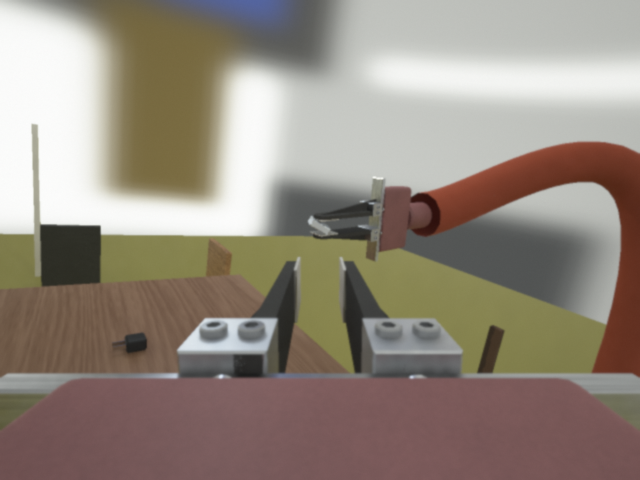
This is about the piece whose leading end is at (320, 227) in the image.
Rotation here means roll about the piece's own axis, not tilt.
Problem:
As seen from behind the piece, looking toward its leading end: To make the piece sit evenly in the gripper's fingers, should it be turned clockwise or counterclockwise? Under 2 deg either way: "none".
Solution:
clockwise
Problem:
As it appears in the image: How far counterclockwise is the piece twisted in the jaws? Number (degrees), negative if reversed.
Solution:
-29
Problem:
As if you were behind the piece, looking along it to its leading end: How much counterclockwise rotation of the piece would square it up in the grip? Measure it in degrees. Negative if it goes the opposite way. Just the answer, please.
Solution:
-29
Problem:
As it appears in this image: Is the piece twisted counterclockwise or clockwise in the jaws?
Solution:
clockwise
